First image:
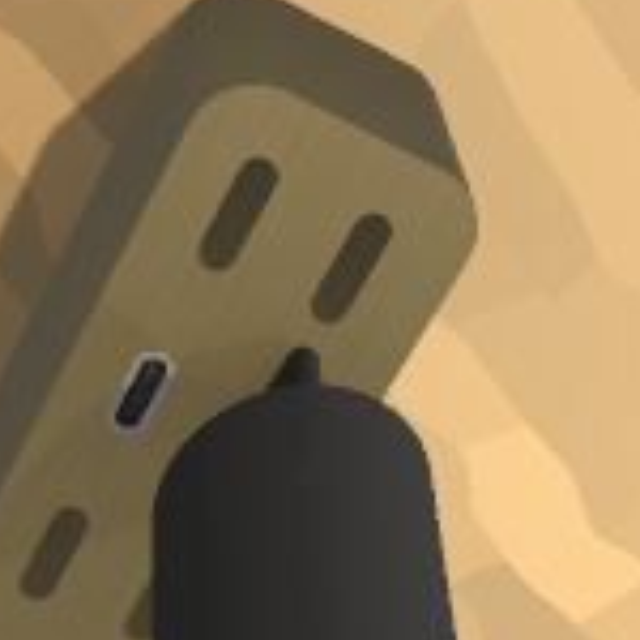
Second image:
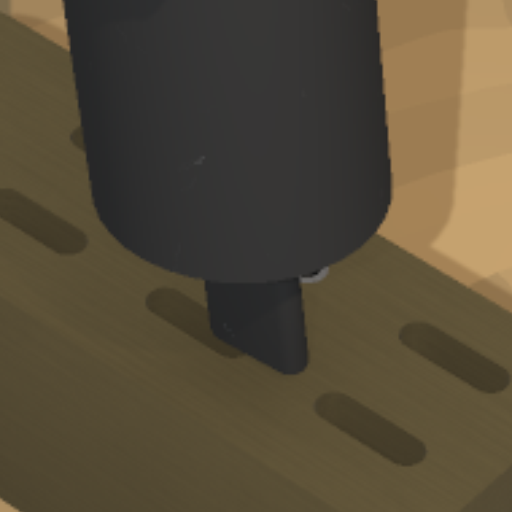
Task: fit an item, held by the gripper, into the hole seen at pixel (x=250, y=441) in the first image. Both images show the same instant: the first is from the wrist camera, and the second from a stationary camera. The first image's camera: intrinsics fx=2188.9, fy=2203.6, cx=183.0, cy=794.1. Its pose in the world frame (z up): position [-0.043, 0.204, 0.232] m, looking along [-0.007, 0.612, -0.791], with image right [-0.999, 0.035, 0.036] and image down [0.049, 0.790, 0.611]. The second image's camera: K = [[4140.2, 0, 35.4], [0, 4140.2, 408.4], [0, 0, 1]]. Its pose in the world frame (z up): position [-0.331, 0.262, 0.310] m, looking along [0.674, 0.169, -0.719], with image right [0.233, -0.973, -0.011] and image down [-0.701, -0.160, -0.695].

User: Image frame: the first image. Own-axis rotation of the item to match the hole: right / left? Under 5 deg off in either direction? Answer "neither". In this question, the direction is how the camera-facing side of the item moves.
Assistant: neither
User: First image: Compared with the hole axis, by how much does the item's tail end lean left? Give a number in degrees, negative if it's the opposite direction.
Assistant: 2
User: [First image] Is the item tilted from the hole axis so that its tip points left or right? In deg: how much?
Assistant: right, 2 deg
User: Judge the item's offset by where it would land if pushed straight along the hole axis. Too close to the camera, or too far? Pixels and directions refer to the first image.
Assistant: Too close.
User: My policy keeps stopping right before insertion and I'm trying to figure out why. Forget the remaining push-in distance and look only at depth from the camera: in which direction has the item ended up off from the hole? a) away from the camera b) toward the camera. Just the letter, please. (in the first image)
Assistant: b
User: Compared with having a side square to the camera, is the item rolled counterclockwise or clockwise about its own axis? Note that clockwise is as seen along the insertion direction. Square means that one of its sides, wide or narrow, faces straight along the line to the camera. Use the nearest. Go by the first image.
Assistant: clockwise
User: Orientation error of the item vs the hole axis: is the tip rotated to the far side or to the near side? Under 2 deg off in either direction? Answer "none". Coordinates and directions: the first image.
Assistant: near side
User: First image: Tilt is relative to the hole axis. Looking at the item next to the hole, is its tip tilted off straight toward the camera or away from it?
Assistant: Its tip is tilted off toward the camera.
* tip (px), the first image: (282, 388)
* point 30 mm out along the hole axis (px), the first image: (269, 598)
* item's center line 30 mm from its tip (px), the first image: (296, 576)
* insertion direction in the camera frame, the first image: [-0.04, -0.61, 0.79]
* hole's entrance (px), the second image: (198, 322)
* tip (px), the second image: (259, 347)
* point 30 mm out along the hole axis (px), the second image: (204, 88)
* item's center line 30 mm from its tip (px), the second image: (230, 101)
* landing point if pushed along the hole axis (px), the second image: (259, 356)
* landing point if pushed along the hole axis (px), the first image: (281, 382)
